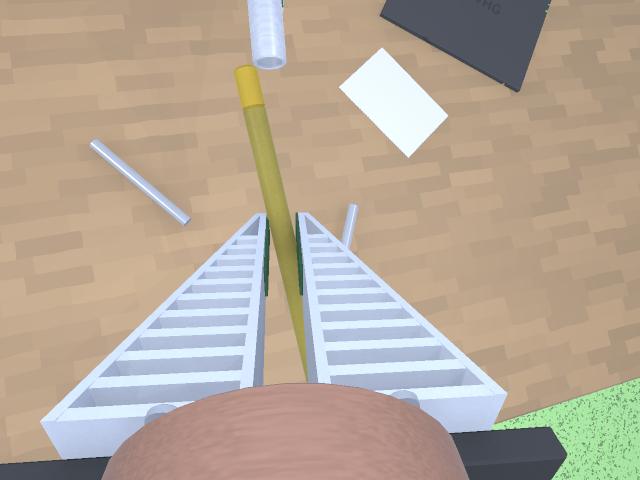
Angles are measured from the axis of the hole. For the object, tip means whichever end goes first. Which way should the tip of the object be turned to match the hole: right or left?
Right

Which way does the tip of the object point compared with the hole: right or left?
Left

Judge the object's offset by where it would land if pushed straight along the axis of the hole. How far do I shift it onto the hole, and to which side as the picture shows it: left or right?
8.9 mm to the right

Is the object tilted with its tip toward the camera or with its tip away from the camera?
It's tilted 5° with its tip toward the camera.

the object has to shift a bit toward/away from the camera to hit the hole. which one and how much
away, 5.4 mm
